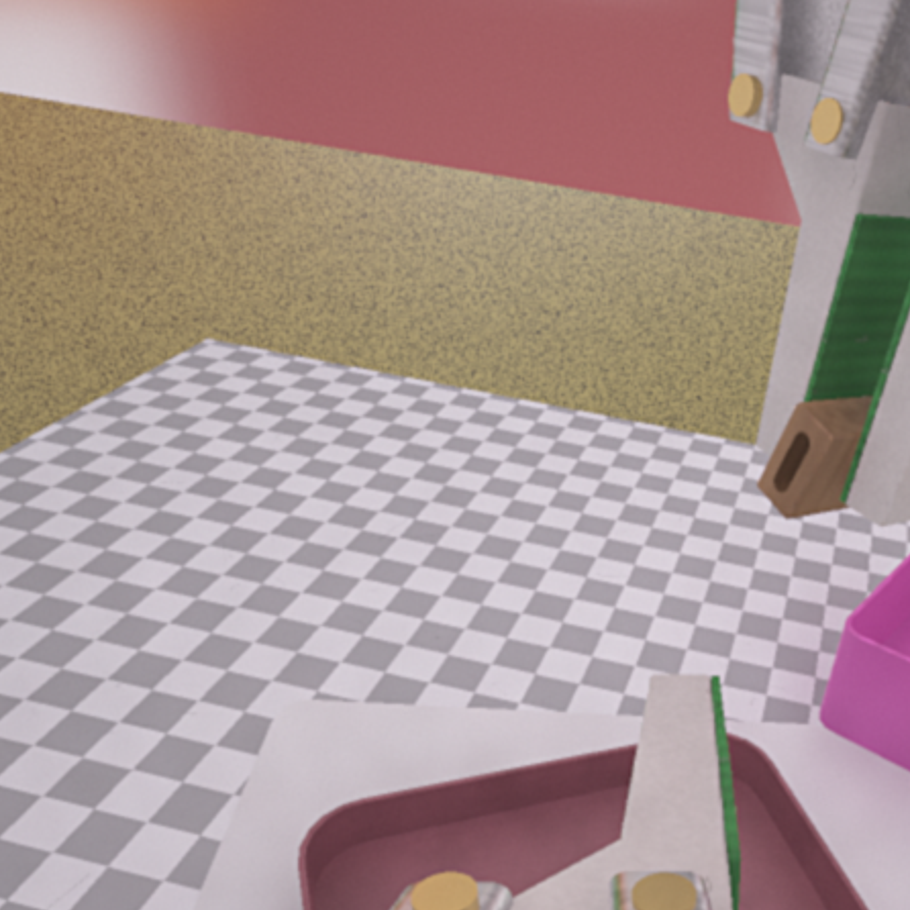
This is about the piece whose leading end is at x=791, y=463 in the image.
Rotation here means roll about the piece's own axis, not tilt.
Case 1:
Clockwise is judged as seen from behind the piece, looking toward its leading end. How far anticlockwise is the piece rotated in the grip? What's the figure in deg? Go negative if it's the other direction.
14
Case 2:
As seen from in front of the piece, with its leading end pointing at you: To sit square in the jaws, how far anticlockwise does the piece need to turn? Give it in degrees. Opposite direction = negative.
14
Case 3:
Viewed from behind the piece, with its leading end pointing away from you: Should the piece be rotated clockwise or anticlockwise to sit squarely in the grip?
Clockwise
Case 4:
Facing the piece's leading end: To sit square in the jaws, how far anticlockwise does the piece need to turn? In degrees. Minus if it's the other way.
14
